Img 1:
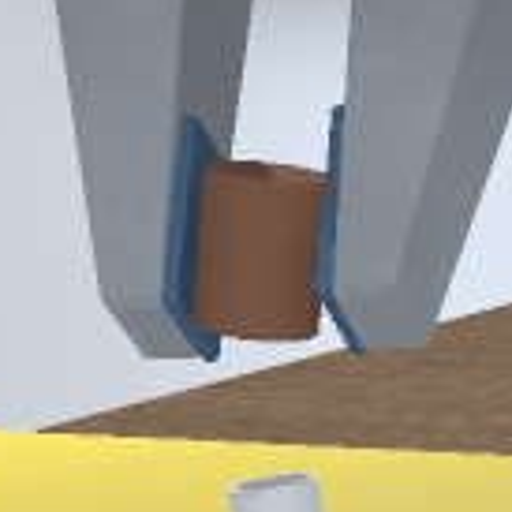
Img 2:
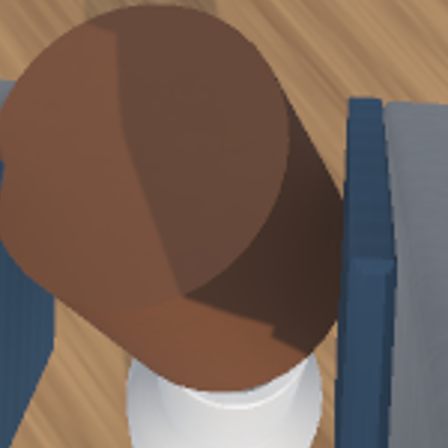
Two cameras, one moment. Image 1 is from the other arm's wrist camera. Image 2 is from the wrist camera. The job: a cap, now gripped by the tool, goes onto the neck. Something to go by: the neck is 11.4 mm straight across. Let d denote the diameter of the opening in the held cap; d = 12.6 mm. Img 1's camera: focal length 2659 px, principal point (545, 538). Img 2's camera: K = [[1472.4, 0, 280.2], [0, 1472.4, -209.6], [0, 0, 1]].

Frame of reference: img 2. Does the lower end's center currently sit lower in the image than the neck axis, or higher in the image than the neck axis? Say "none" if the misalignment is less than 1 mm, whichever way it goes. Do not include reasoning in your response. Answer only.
none
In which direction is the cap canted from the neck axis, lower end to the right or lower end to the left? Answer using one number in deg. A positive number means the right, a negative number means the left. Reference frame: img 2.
+15
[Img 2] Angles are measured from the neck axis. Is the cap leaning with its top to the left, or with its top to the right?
Top to the left
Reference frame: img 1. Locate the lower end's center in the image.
(255, 328)
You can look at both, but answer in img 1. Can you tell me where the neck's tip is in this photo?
(272, 482)
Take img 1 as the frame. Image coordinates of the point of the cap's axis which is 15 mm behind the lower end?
(266, 207)
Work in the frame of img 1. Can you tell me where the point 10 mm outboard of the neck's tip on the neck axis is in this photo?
(259, 403)
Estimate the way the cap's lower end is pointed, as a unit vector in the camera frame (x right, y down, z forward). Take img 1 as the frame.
[-0.12, 0.96, 0.26]
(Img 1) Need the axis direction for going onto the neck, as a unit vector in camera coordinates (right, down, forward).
[0.15, 0.97, 0.21]
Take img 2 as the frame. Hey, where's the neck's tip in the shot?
(235, 324)
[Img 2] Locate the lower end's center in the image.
(228, 257)
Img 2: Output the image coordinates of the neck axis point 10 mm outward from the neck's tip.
(240, 289)
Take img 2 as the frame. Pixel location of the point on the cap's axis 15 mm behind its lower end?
(159, 177)
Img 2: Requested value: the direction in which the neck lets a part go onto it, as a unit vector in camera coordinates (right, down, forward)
[-0.06, 0.53, 0.85]
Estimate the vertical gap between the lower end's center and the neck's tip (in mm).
19 mm
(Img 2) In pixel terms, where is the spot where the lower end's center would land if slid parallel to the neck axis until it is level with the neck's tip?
(219, 328)
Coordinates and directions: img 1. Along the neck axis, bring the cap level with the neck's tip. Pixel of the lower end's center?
(282, 480)
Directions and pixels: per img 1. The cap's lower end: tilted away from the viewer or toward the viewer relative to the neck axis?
Away
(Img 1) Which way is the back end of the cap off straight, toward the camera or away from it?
Toward the camera, by 5°.
